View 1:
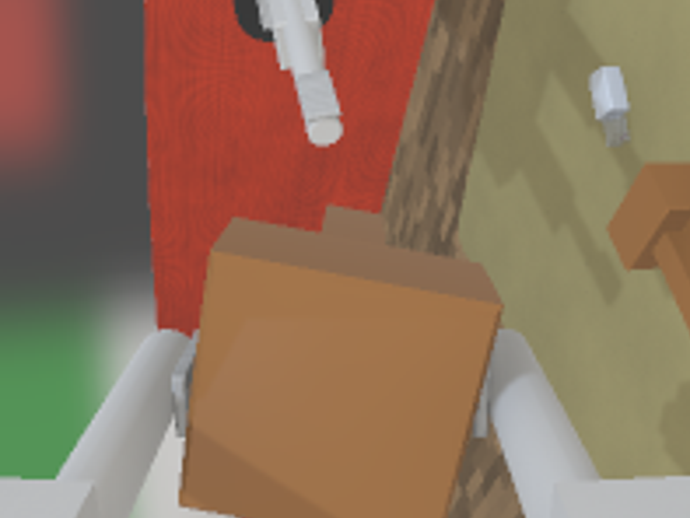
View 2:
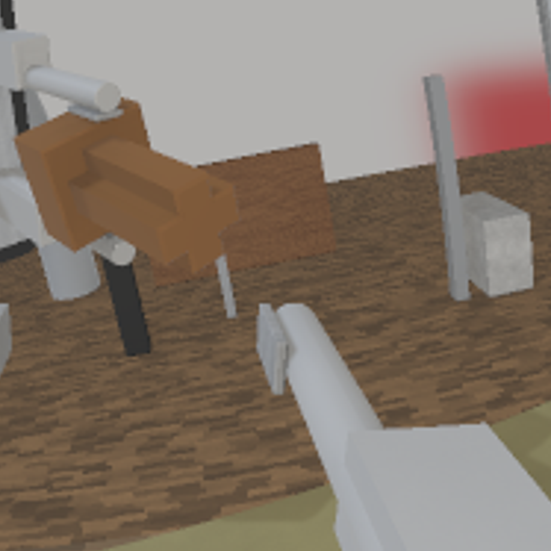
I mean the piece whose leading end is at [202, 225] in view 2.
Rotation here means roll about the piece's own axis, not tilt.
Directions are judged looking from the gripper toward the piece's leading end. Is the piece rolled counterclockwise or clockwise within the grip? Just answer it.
Clockwise

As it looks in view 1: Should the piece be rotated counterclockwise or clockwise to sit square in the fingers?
Counterclockwise

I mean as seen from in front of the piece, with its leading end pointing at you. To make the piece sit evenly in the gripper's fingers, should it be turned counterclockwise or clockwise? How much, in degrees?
11 deg clockwise

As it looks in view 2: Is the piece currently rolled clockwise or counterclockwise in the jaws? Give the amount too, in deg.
11 deg counterclockwise
